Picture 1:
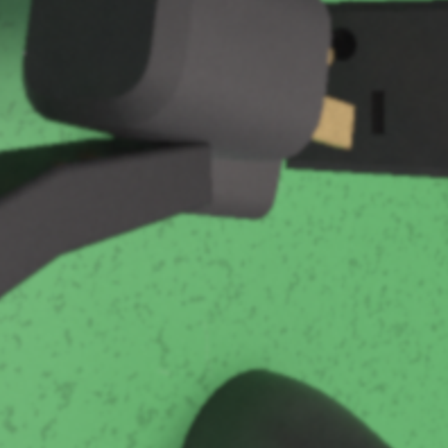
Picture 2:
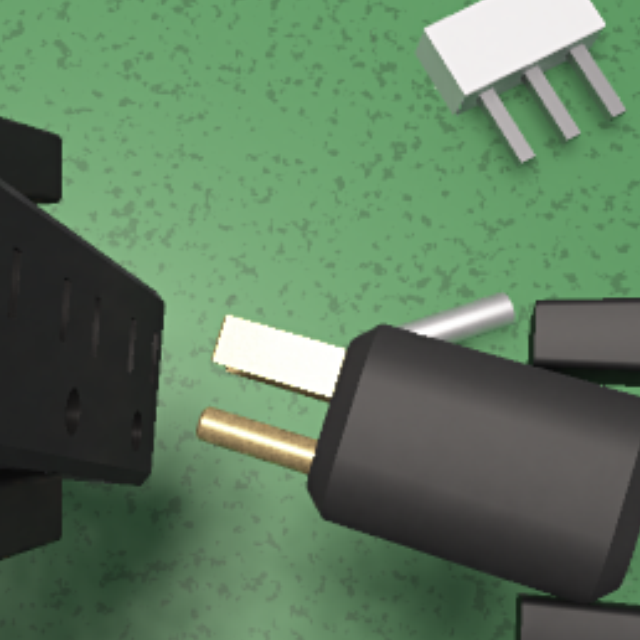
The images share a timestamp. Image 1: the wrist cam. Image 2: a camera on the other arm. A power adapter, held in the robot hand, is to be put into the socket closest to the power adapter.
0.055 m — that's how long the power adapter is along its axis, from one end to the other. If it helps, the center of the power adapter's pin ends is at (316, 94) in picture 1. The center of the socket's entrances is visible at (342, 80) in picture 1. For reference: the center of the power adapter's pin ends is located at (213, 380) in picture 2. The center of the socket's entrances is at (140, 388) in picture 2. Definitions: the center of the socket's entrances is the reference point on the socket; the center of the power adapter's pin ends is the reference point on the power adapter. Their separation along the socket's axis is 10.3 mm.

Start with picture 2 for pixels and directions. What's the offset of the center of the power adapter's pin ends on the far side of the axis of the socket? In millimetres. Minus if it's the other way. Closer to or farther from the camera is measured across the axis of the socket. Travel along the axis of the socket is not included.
-0.6

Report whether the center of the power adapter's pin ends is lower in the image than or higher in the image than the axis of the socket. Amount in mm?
higher, 1.7 mm

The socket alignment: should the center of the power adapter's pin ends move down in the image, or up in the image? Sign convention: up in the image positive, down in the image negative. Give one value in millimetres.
-1.7

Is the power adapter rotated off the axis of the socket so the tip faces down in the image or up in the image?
up

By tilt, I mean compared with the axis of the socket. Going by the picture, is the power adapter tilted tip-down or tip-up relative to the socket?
tip-up
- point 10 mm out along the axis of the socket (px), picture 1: (312, 83)
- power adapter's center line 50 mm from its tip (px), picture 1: (114, 24)
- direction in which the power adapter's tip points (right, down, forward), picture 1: [0.57, 0.22, 0.79]
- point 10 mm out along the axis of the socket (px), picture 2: (211, 393)
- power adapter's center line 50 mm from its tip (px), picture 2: (594, 497)
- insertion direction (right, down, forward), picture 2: [-0.95, -0.05, 0.31]
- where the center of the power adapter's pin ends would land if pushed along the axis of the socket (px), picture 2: (139, 375)
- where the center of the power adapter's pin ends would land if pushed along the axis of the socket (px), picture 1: (346, 90)

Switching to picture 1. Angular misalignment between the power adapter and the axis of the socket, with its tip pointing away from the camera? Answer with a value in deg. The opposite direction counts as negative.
-1

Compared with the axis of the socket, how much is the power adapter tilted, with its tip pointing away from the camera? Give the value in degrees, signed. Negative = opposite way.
-1

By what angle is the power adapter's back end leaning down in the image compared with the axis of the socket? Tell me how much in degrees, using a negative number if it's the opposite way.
-14

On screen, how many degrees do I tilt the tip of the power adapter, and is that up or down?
14°, up

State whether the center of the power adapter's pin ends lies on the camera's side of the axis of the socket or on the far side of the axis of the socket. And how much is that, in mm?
camera's side, 0.6 mm
